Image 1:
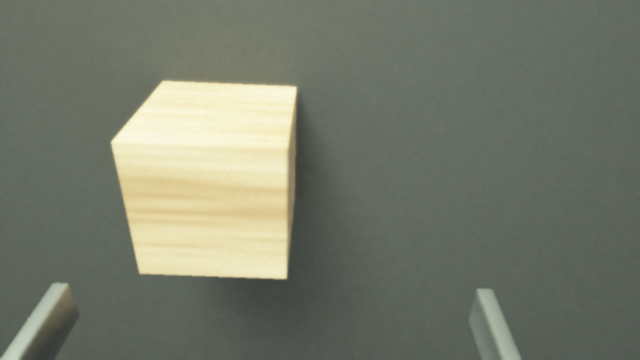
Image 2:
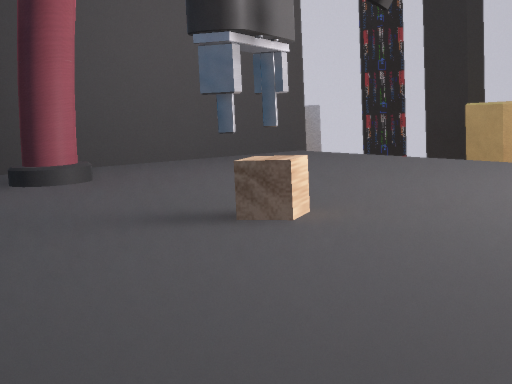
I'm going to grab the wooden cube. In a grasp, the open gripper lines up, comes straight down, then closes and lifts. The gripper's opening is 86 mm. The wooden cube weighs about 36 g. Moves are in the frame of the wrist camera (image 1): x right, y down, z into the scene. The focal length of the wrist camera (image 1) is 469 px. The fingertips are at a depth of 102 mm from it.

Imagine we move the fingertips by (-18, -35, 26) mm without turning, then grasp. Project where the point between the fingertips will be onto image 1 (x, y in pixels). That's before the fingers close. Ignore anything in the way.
(218, 147)

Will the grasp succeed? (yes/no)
yes
